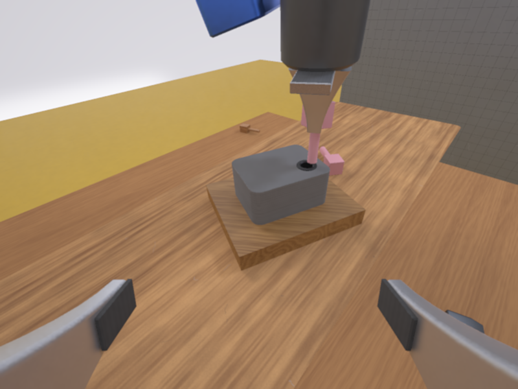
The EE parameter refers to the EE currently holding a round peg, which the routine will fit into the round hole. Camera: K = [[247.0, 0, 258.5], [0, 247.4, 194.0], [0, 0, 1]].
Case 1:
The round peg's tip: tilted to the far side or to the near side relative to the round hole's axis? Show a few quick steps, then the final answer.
If it were straight, the round peg would be seen about 60° from end-on
It's seen about 69° from end-on
Its back end leans 69 - 60 = 9° to the far side, so its tip points to the near side
Answer: Near side
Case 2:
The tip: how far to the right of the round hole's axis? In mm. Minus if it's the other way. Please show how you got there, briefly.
Tip at (311, 162), round hole at (306, 164)
Gap along the axis ≈ 2.5 mm
Pushed straight in, it lands at (311, 164)
Its miss has a component of 4.9 px right
Scale that way ≈ 1.11 px/mm
Offset = 4.9 / 1.11 = 4.4 mm
Answer: 4.4
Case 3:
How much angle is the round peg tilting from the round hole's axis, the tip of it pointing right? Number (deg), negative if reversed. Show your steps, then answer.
Tip at (311, 162)
20 mm back along its center line: (314, 140)
If it were straight, that would be at (313, 142)
The difference has a component of 0.3 px right
At about 1.18 px/mm, that's 0.3 / 1.18 = 0.3 mm
Its back end leans asin(0.3 / 20) = 1° that way, so its tip points left
Answer: -1
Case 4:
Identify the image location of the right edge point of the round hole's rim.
(312, 165)
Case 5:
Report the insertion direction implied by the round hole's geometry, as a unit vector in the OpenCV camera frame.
[0.04, 0.79, 0.61]
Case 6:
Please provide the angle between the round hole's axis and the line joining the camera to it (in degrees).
59°
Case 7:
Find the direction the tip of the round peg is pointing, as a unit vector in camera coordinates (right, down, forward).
[0.00, 0.87, 0.49]
